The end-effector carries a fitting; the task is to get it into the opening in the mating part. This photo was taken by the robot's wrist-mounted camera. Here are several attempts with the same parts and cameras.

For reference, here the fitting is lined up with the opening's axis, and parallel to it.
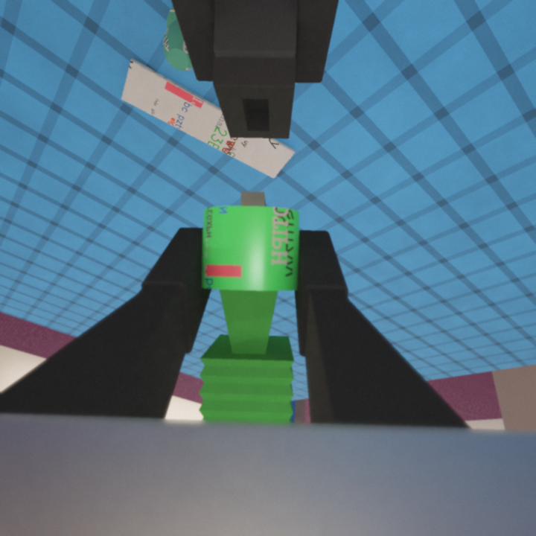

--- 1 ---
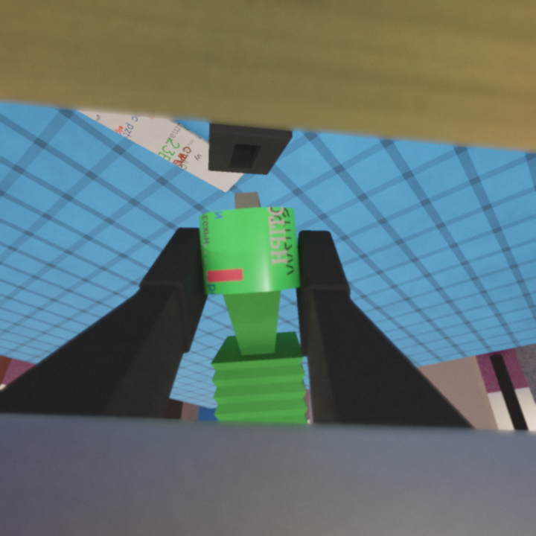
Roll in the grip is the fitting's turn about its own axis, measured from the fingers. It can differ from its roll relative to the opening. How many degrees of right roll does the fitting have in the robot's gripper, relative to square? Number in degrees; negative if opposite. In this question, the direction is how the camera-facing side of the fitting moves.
0
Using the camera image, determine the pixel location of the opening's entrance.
(243, 157)
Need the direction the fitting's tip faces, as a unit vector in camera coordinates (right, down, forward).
[-0.07, -1.00, -0.01]
